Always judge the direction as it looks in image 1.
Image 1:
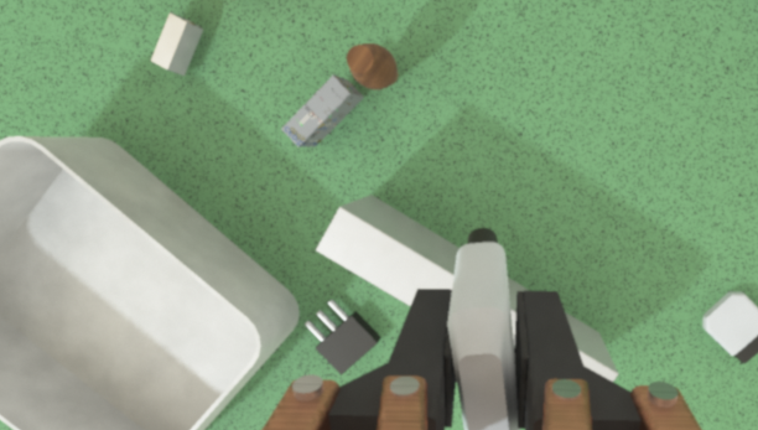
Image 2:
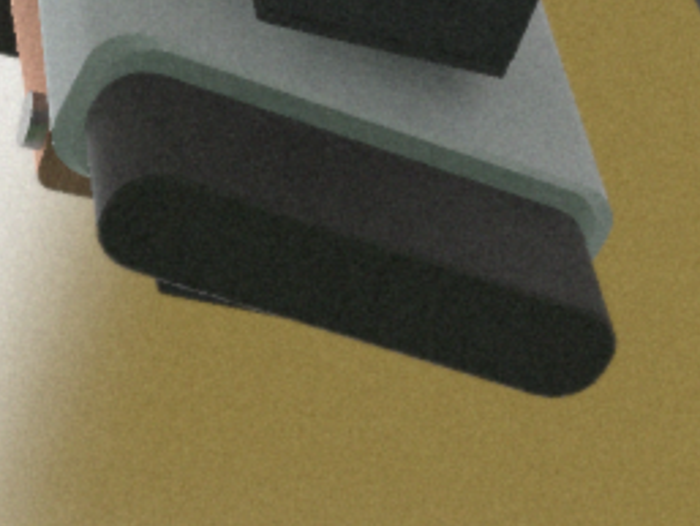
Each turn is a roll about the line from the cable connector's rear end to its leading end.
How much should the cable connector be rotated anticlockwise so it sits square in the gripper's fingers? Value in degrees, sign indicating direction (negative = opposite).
-7
